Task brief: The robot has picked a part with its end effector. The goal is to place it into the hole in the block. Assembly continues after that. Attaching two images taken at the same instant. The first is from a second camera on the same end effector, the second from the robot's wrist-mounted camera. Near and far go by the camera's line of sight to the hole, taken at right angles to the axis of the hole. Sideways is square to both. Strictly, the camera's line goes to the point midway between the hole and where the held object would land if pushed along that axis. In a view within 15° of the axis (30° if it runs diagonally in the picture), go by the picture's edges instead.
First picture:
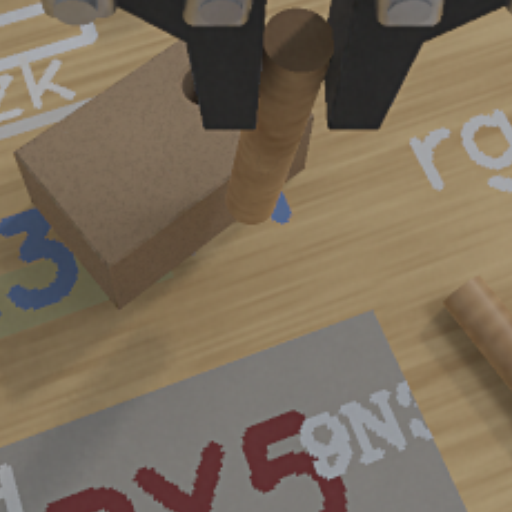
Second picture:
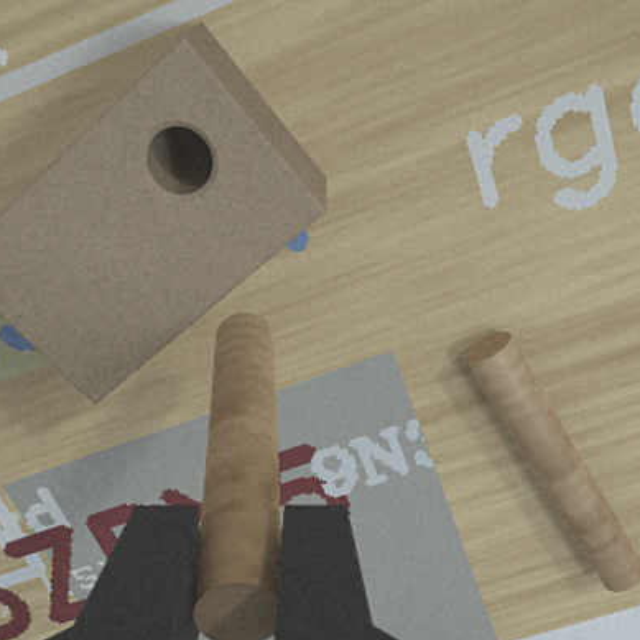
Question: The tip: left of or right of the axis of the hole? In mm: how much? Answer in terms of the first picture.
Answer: Right, 9 mm
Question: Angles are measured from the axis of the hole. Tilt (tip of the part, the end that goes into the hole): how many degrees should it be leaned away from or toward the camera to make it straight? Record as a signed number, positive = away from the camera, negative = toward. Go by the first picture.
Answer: -5.4°
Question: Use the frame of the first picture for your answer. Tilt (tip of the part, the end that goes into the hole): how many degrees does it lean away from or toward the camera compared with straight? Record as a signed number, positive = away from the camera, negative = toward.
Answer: 5.4°
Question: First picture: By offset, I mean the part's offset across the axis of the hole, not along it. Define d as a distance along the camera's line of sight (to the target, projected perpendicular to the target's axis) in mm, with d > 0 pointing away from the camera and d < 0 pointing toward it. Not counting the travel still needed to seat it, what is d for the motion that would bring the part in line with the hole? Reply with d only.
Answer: 26
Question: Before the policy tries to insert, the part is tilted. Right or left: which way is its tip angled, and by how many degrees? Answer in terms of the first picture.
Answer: Left, 3.7 degrees
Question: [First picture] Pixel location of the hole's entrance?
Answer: (205,83)
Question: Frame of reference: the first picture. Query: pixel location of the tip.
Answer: (250,200)
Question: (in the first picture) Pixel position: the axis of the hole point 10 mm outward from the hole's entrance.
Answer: (205,55)
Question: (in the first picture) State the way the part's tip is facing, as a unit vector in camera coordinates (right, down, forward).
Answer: [-0.06, 0.39, 0.92]
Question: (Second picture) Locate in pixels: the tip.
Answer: (245,339)
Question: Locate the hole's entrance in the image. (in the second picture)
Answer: (178,162)
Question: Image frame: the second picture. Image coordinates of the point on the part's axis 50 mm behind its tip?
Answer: (240,543)
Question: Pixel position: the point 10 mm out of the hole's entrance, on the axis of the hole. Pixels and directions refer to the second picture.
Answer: (168,177)
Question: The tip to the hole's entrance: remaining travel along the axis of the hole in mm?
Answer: 2 mm
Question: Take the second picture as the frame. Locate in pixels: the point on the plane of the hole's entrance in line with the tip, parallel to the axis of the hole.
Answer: (245,335)
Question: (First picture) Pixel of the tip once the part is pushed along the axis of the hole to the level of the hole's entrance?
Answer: (250,204)
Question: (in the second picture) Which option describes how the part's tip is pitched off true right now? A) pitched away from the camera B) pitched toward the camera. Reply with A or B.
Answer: B
